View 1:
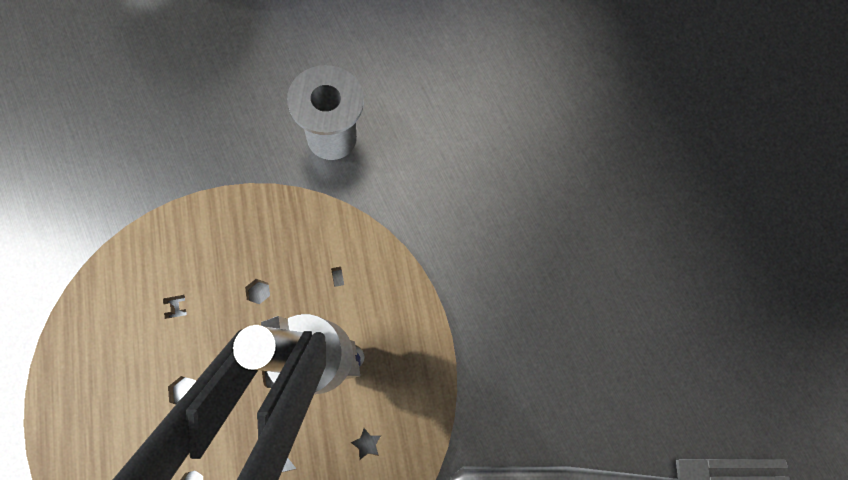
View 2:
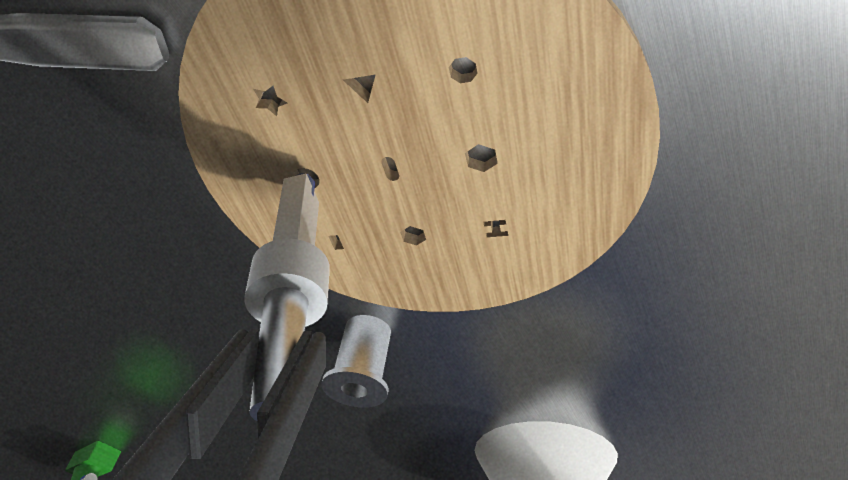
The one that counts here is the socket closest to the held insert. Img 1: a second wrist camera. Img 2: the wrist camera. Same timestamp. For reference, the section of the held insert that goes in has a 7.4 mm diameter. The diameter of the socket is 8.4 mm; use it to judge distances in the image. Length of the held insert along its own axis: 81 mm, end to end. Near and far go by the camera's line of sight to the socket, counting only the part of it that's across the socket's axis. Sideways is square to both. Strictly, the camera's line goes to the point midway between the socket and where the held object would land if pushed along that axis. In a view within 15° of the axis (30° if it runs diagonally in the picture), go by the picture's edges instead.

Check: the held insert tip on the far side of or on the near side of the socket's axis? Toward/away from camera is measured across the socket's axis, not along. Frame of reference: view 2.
near side
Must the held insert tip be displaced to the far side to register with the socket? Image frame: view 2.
yes
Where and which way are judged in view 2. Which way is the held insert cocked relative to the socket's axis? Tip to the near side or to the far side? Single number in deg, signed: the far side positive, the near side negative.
8
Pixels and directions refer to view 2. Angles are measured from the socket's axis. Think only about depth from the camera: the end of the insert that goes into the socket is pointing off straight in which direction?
Away from the camera
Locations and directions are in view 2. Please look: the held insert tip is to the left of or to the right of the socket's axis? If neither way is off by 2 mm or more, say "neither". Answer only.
neither
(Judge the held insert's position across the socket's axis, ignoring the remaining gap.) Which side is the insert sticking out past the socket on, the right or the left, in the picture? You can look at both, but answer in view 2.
left
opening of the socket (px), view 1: x=351, y=357
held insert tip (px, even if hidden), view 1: x=350, y=361
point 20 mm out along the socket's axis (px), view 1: x=348, y=350
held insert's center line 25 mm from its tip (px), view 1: x=330, y=358
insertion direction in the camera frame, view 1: [-0.08, 0.29, 0.95]
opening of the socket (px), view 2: x=306, y=178
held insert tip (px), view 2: x=303, y=180
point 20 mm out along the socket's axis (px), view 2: x=288, y=222
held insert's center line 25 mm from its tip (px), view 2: x=295, y=234
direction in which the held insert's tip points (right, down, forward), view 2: [-0.07, -0.66, 0.75]
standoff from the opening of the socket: 0.29 cm
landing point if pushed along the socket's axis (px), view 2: x=305, y=174
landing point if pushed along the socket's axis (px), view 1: x=351, y=362
